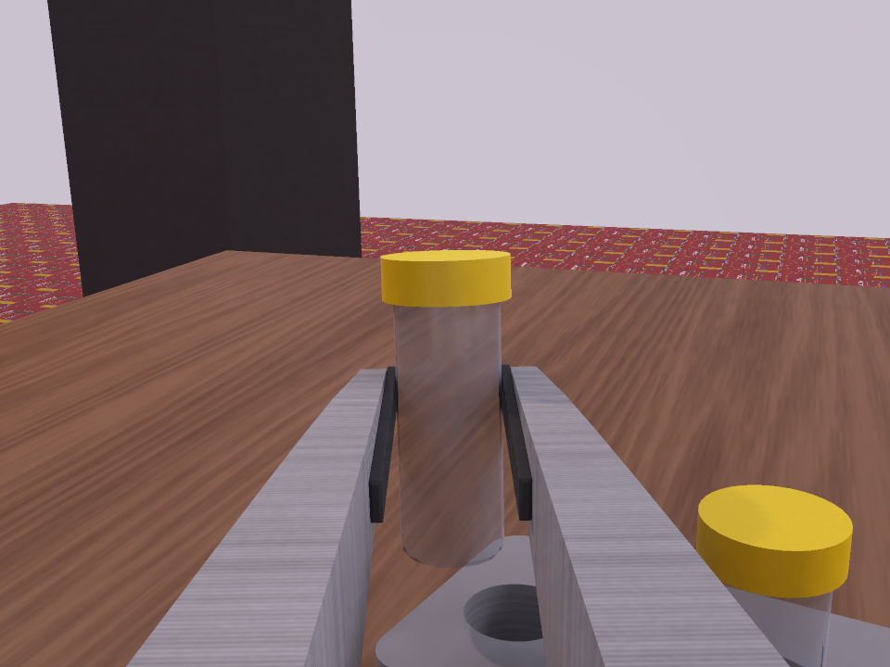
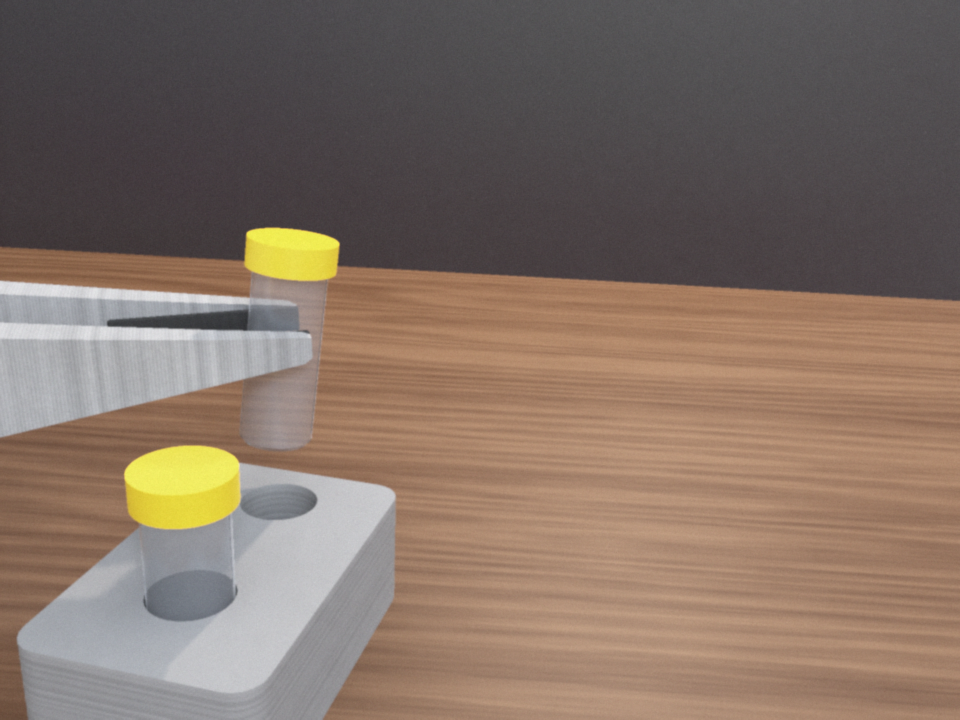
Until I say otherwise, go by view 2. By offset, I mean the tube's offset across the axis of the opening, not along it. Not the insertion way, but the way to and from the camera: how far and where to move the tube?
10 mm closer to the camera

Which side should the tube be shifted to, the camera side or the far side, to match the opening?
The camera side, 10 mm.

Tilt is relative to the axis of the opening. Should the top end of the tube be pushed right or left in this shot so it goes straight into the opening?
Left.

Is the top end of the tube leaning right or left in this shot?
Right.
